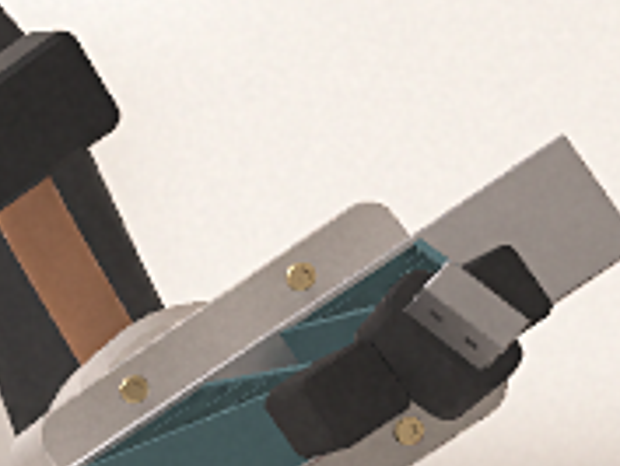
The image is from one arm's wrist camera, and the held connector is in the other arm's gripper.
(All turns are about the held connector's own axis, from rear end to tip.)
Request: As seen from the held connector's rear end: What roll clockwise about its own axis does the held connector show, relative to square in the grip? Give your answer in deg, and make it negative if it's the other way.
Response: 14
